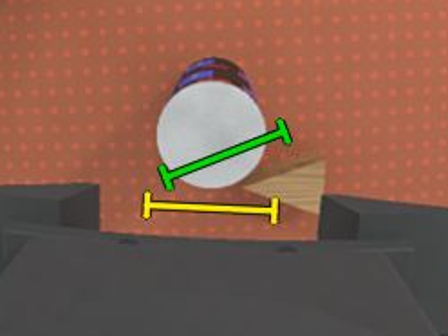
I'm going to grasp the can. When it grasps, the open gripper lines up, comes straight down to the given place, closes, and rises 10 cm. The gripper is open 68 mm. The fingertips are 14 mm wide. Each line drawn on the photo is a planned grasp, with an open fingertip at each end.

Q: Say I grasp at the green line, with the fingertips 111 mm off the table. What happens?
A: It's held firmly, and lifts cleanly.
